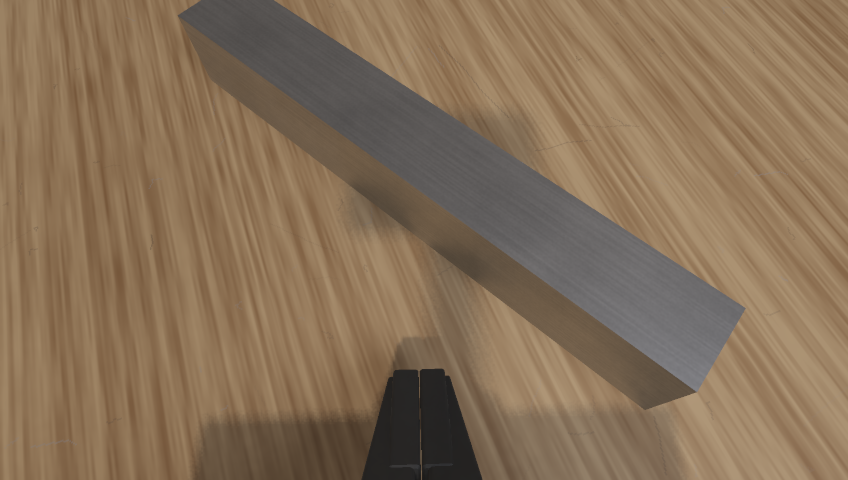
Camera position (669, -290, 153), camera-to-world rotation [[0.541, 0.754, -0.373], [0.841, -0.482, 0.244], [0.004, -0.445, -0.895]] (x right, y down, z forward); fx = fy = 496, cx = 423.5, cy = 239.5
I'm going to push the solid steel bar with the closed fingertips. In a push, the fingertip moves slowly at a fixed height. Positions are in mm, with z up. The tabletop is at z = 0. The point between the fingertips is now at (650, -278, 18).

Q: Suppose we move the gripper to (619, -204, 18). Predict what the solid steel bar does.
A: It slides, and turns counterclockwise by about 25° (seen from above).
